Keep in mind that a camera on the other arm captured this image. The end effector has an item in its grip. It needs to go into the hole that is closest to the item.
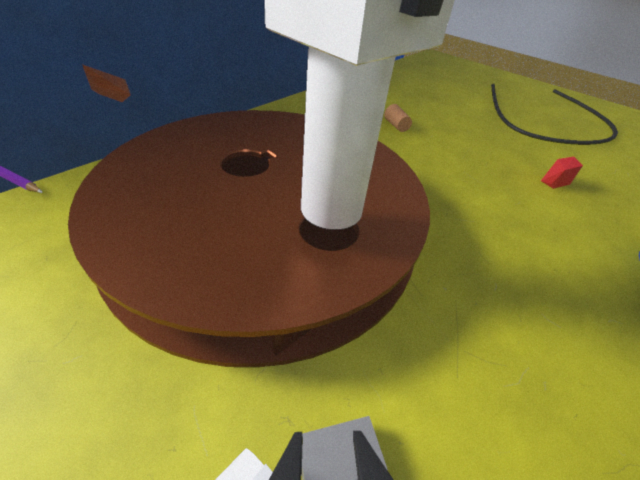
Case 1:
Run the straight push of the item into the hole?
Yes. It's lined up and straight, so push it straight in.
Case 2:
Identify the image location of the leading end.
(331, 208)
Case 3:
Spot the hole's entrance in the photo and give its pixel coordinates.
(329, 228)
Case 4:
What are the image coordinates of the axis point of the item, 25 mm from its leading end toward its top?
(336, 174)
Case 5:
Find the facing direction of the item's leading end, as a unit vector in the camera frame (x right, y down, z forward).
[-0.07, 0.71, 0.70]
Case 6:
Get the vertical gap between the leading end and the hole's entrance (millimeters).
17.3
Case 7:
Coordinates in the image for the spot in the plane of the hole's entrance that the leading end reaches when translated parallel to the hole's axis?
(329, 228)
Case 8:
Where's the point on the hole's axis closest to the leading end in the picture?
(331, 208)
